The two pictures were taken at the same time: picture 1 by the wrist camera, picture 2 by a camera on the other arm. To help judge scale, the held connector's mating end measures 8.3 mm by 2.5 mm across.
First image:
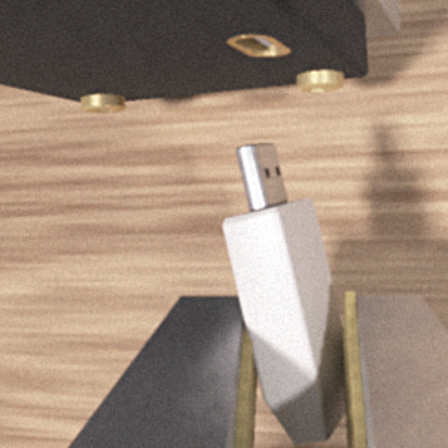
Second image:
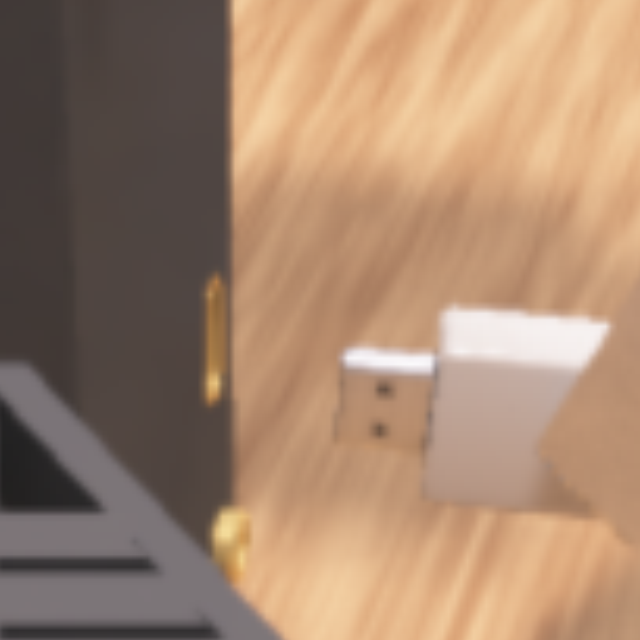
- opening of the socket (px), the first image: [260, 46]
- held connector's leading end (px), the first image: [255, 145]
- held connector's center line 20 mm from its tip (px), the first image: [296, 322]
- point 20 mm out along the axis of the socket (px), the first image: [270, 234]
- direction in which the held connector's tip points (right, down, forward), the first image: [-0.23, -0.97, -0.01]
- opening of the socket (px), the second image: [213, 340]
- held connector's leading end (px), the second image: [338, 396]
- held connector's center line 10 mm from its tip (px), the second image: [471, 409]
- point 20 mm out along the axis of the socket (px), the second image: [473, 368]
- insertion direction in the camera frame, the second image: [-0.95, -0.13, 0.29]
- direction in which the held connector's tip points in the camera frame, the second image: [-0.99, -0.11, 0.12]
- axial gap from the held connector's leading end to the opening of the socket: 10 mm
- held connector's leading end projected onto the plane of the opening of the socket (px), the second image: [208, 381]
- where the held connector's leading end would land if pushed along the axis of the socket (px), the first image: [250, 52]

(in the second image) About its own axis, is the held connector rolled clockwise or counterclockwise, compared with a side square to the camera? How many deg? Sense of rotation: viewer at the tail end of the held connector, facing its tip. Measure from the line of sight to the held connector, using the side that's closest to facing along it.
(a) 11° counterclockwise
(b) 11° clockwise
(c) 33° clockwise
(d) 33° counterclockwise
d

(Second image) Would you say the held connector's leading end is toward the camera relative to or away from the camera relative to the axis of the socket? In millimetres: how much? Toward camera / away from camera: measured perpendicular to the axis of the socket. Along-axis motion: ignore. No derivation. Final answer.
0 mm

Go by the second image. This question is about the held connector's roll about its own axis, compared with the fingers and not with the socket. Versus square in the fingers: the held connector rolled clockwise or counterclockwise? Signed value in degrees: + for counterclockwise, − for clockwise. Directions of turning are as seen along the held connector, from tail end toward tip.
17

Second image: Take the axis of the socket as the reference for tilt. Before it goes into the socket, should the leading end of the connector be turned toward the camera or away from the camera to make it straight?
away

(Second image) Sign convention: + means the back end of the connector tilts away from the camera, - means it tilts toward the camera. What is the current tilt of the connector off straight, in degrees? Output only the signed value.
+10

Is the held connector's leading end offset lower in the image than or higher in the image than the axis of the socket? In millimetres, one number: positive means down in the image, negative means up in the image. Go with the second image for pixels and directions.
3

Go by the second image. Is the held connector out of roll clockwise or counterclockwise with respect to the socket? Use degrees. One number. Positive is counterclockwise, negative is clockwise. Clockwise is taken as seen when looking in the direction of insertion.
1
